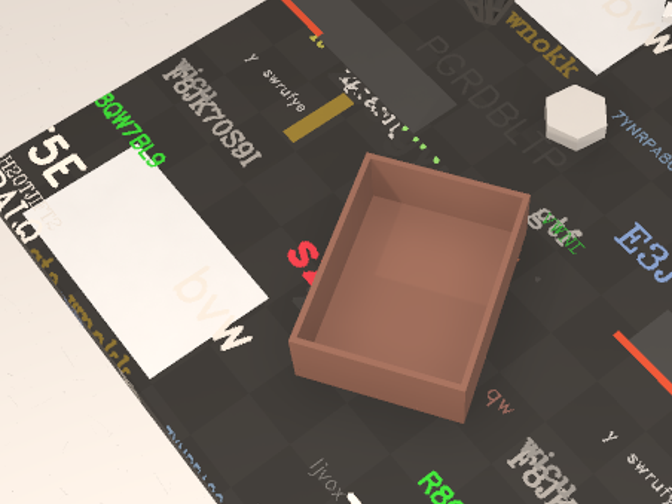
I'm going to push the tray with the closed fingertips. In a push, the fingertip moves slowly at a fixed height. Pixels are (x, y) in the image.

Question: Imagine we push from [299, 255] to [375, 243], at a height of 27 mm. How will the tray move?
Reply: It slides, and turns clockwise by about 15° (seen from above).
